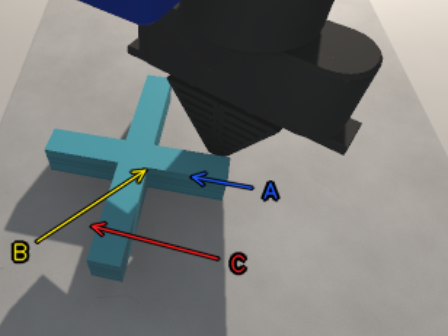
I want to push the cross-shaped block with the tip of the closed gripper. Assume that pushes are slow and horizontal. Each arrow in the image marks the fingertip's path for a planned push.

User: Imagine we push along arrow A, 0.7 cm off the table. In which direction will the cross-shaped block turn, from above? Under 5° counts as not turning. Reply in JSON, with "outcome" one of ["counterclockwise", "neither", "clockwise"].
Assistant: {"outcome": "neither"}
